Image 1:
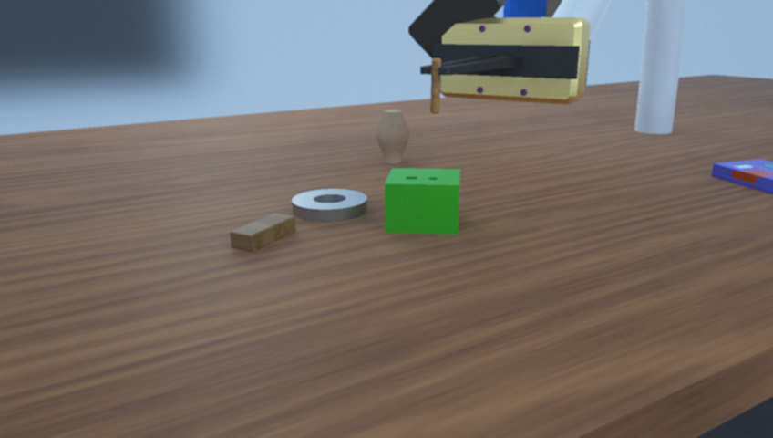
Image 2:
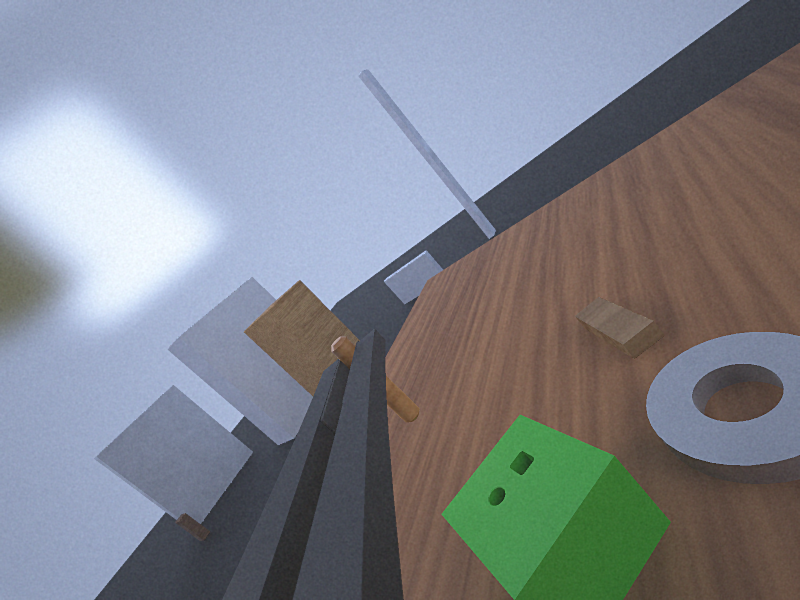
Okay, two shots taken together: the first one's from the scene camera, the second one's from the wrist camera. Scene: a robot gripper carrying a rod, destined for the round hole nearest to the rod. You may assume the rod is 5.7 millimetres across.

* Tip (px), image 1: [434, 113]
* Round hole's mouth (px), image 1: [432, 178]
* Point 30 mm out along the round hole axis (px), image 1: [433, 130]
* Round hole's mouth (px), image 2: [496, 495]
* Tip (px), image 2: [414, 416]
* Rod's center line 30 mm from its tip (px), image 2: [340, 346]
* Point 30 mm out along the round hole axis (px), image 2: [436, 435]
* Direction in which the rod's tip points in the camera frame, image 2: [0.67, 0.70, 0.22]
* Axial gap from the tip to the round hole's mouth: 40.0 mm
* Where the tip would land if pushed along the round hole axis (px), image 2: [497, 499]
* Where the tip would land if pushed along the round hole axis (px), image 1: [434, 177]

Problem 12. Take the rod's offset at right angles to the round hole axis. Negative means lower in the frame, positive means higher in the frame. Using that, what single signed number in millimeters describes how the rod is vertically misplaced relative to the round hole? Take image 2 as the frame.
-0.6 mm

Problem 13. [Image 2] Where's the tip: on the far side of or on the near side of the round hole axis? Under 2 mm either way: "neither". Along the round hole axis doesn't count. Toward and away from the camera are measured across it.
neither

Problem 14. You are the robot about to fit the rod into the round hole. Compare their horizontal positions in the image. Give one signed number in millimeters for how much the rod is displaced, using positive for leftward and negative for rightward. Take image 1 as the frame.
-0.8 mm

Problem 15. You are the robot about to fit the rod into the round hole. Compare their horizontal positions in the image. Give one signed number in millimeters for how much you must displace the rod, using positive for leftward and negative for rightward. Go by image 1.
+0.8 mm
